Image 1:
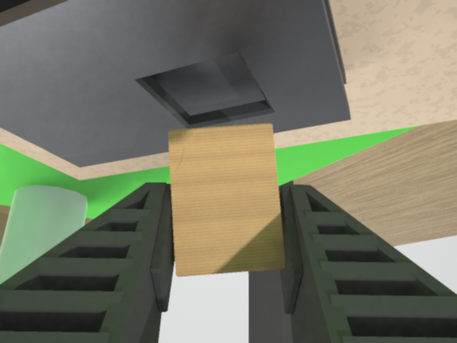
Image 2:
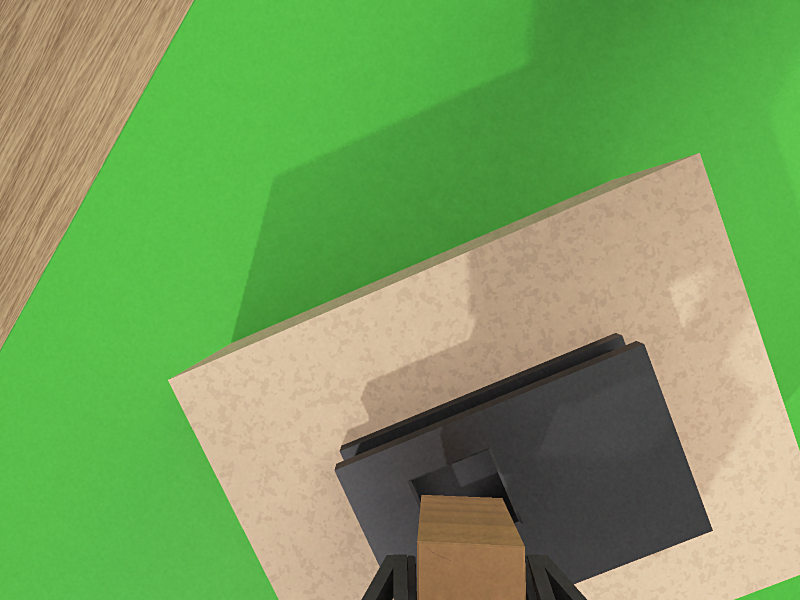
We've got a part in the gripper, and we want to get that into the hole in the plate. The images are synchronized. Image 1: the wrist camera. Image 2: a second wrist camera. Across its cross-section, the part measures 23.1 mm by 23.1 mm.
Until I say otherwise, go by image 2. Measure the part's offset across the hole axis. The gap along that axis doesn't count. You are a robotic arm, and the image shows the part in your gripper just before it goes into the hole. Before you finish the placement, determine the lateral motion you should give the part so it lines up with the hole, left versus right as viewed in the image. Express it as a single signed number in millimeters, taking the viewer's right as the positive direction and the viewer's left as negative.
+3.8 mm

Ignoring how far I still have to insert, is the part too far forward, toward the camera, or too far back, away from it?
It's too far back.

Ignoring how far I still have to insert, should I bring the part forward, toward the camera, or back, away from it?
I should bring it forward.

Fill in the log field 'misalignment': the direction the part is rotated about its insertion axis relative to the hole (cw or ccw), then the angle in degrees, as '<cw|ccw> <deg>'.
cw 23

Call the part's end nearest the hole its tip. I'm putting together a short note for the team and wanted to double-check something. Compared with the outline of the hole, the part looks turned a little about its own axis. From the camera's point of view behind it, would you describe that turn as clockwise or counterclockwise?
Clockwise

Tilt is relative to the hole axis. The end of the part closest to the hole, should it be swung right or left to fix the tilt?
It should be swung left.

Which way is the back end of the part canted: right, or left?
It's canted left.

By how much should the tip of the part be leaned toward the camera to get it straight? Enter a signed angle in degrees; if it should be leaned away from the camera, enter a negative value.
15°

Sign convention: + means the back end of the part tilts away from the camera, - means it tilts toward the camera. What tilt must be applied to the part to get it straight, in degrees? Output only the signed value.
+15
